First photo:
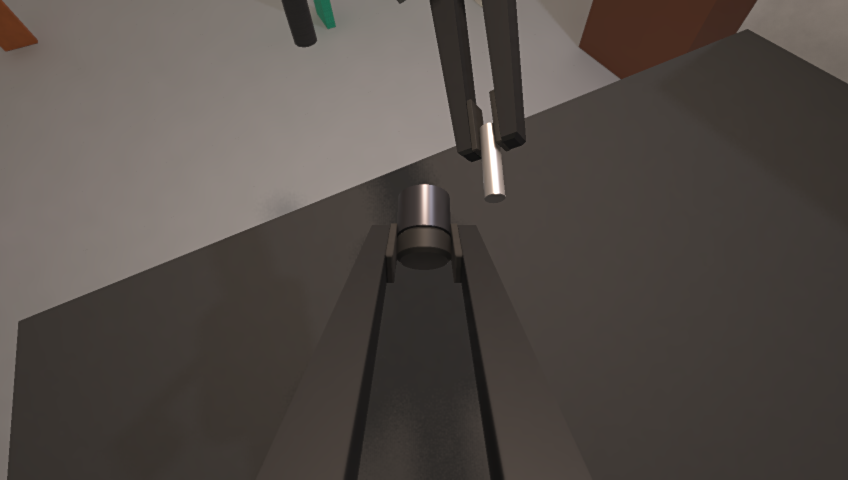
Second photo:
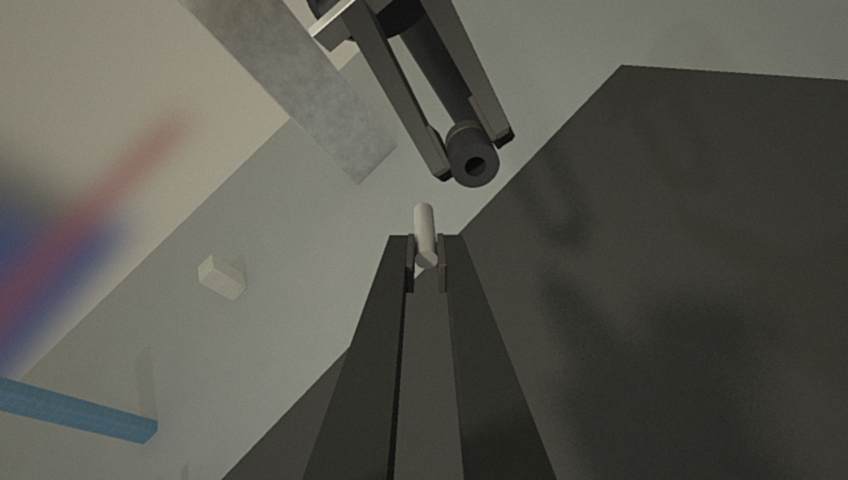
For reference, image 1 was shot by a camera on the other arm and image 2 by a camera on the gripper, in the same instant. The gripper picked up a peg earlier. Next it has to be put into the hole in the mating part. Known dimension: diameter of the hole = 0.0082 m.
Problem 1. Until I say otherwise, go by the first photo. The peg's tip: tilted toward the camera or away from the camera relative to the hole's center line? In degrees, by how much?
away, 3 degrees

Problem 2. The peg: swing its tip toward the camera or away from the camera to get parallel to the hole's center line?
toward

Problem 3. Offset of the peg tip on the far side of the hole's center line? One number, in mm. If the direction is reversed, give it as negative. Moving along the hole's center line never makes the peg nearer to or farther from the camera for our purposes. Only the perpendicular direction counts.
+6.2

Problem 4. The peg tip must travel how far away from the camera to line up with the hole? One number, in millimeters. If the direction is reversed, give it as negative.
-6.2

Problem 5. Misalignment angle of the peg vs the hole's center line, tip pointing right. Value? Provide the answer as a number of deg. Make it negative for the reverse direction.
0

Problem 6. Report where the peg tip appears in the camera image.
(494, 198)

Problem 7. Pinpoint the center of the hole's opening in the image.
(423, 198)

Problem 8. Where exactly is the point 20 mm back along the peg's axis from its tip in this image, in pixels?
(490, 152)

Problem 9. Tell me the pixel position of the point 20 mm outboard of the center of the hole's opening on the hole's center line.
(423, 153)

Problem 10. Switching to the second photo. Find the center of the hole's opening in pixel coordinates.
(475, 166)

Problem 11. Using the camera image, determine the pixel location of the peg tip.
(423, 210)

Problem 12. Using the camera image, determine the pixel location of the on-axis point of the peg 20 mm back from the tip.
(425, 240)

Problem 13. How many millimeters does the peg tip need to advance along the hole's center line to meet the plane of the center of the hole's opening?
2.3 mm

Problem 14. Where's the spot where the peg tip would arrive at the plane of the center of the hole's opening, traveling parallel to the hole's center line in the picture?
(423, 207)

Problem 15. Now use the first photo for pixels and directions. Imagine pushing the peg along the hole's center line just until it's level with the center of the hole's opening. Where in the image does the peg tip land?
(495, 203)

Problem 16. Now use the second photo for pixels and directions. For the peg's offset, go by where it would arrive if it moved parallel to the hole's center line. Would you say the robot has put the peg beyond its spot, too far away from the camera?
Yes

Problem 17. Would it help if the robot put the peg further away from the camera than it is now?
No
